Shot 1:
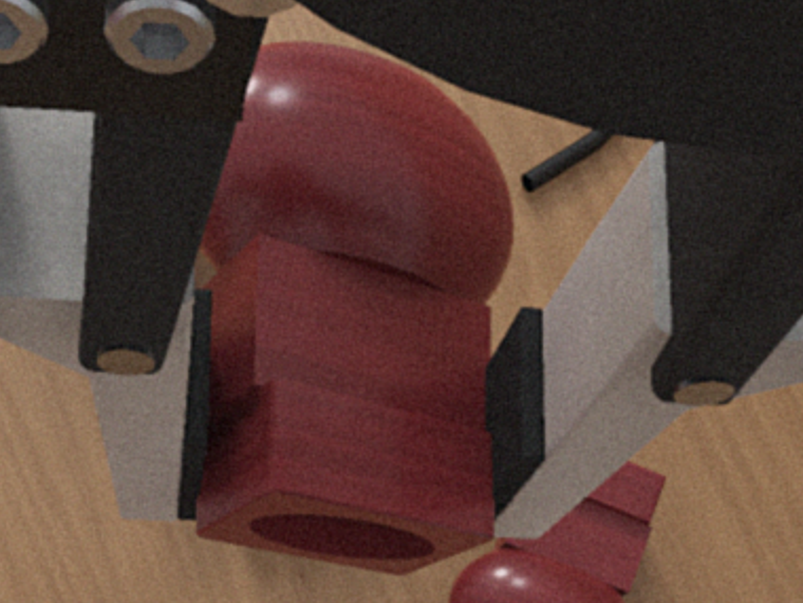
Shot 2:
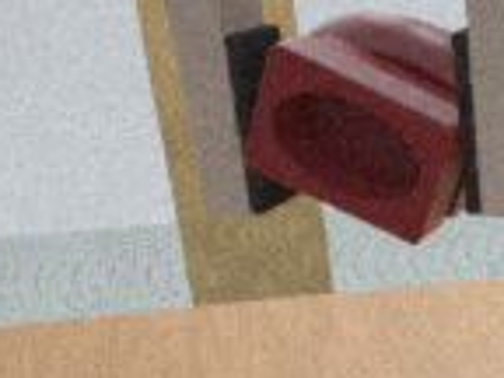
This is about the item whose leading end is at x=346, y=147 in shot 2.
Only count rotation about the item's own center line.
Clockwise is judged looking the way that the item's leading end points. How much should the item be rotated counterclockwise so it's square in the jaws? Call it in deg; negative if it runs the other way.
-24.4
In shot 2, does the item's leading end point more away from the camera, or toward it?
Toward
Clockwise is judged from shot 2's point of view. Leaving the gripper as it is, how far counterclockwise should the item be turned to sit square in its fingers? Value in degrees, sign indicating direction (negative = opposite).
24.4
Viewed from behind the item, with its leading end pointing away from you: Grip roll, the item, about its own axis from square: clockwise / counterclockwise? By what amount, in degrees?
Counterclockwise, 24.4 degrees
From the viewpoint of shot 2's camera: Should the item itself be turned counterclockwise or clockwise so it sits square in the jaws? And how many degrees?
Counterclockwise, 24.4 degrees
